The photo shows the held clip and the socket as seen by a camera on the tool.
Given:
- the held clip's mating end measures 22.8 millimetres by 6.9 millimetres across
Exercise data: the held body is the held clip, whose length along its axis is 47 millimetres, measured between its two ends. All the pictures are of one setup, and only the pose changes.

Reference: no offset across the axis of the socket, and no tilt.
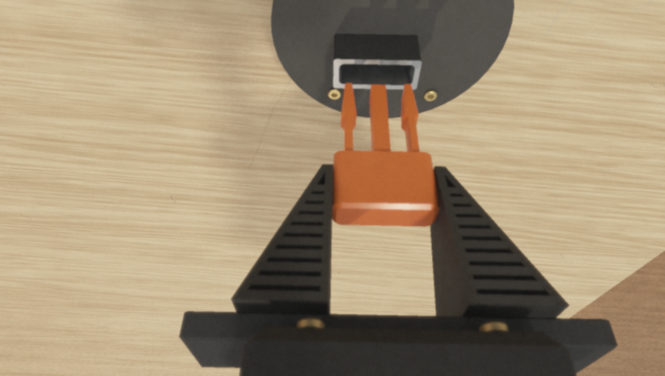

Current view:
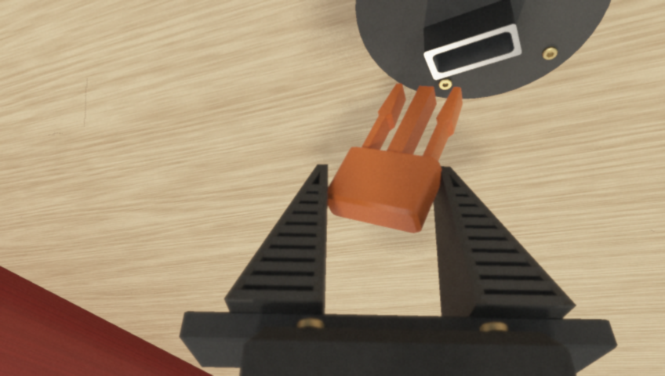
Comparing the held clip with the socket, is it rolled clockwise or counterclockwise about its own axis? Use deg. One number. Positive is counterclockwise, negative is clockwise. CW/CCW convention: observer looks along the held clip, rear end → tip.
-9
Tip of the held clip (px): (428,93)
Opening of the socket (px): (472,53)

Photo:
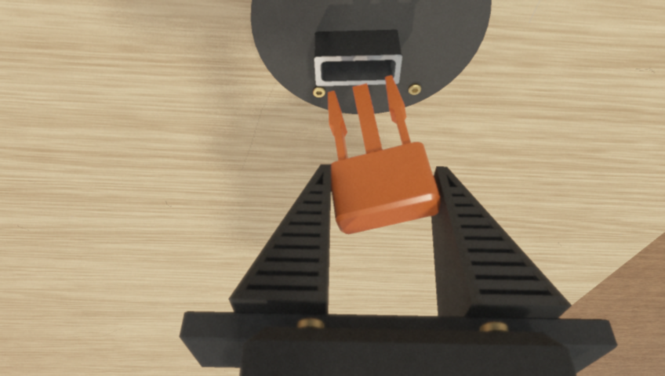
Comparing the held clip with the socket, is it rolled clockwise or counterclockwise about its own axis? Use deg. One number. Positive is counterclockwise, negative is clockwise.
13
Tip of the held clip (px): (361,91)
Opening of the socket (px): (357,70)

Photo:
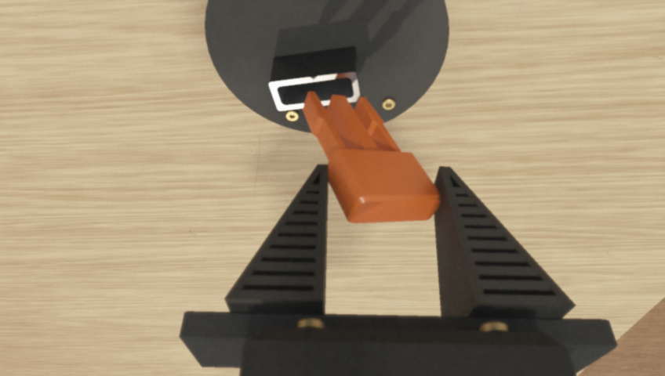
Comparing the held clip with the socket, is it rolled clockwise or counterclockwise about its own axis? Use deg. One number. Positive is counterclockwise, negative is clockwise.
-31
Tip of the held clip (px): (334,103)
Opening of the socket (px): (315,92)

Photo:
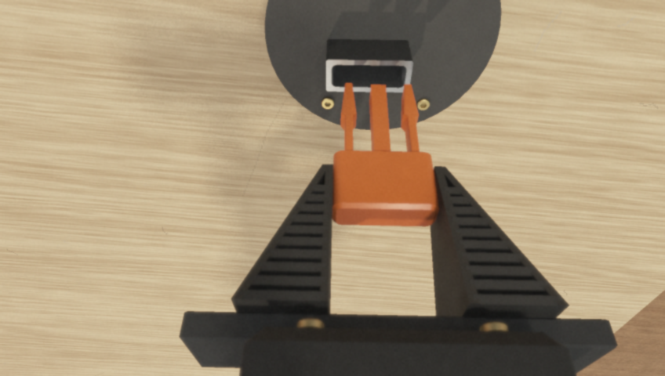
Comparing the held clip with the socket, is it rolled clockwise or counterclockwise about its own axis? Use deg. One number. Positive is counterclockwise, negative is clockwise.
0
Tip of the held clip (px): (377,92)
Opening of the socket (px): (368,76)

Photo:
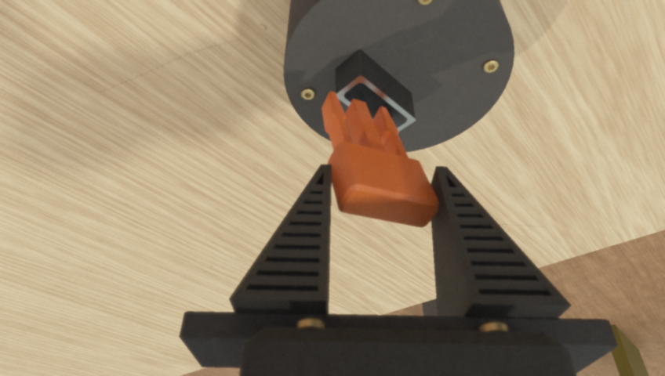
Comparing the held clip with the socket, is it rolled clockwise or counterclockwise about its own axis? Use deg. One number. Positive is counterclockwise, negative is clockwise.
20
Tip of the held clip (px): (354,108)
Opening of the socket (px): (376,108)

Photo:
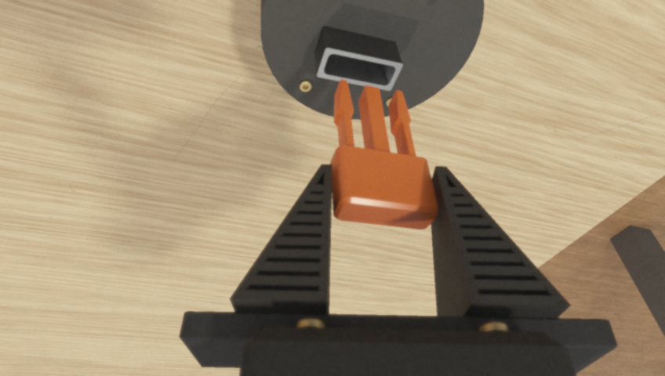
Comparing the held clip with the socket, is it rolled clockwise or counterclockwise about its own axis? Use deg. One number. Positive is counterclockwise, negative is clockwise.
1
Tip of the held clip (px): (368,93)
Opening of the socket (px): (359,70)

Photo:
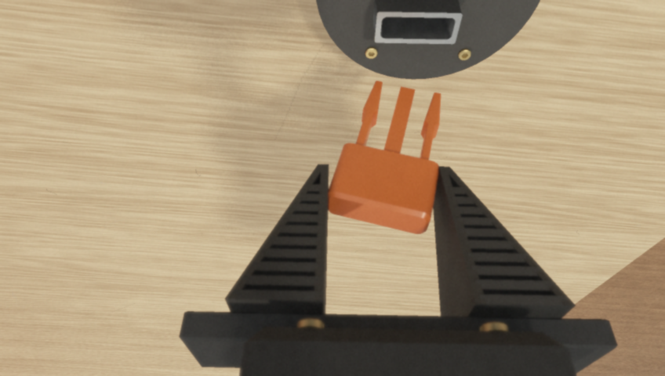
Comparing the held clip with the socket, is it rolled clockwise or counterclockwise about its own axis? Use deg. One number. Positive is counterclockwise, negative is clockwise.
-1
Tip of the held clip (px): (406,95)
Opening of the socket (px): (417,28)
